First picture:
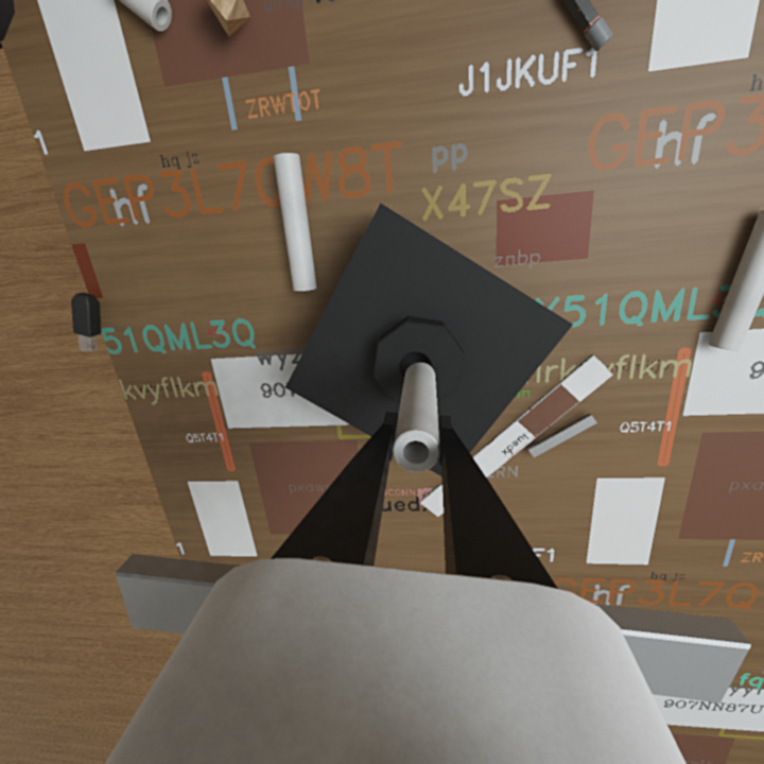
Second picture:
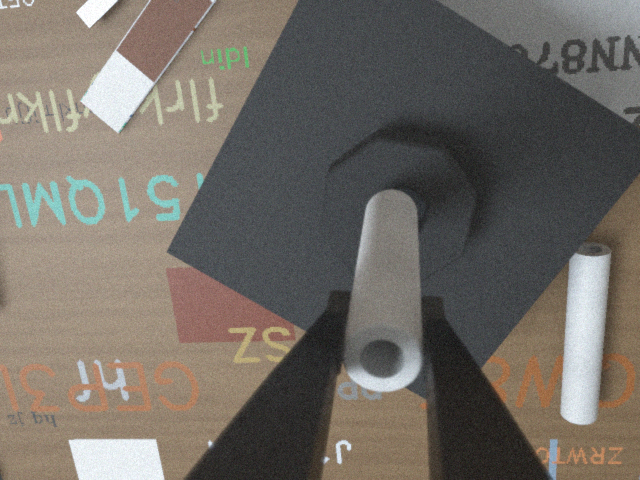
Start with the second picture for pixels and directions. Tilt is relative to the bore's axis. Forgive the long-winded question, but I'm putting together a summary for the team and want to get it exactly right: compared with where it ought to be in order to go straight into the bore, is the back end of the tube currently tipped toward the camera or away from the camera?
Away

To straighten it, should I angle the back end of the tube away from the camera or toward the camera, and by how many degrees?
Toward the camera, 2 degrees

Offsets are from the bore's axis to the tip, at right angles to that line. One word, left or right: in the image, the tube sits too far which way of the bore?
left

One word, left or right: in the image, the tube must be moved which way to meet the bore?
right

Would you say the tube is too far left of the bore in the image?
Yes

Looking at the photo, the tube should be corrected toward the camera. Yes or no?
No
